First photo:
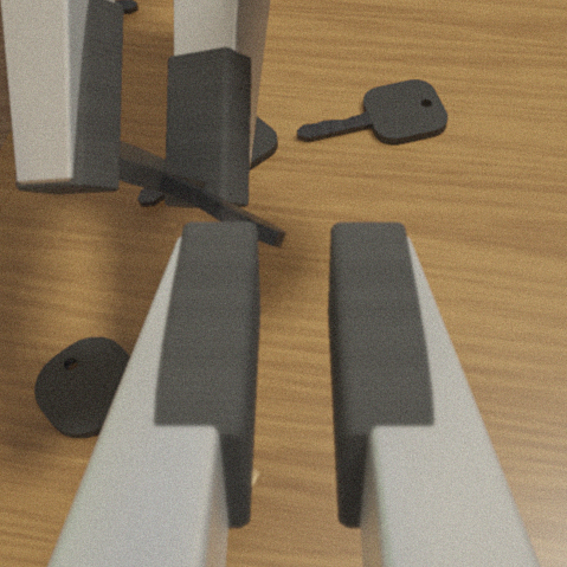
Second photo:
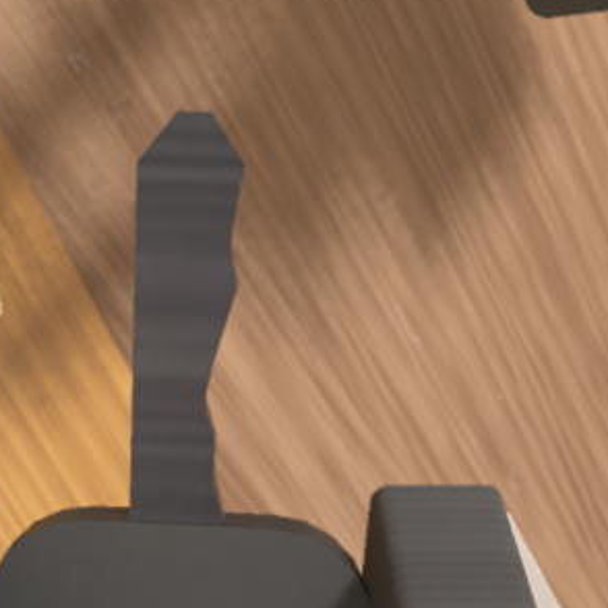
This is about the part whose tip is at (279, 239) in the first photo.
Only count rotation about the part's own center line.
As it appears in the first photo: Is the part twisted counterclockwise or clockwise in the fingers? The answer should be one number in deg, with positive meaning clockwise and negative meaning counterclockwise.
4.2
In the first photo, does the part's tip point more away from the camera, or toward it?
Toward
